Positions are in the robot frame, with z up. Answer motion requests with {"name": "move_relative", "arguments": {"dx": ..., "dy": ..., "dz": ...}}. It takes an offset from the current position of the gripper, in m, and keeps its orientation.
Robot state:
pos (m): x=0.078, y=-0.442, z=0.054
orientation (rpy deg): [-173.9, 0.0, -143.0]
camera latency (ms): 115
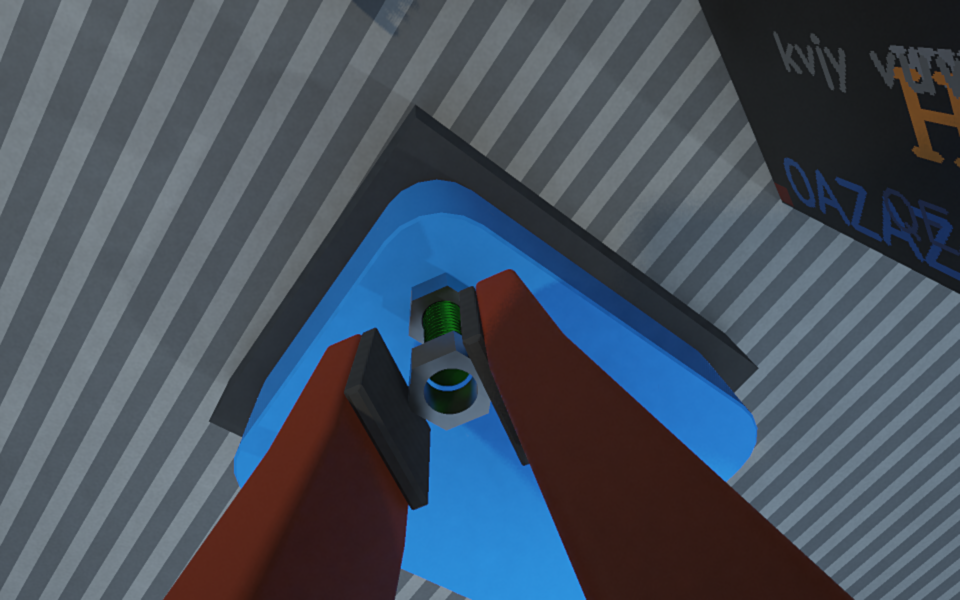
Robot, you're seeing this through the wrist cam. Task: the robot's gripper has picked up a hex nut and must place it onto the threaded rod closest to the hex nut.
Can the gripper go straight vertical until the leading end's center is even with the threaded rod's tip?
{"name": "move_relative", "arguments": {"dx": 0.000, "dy": 0.000, "dz": 0.000}}
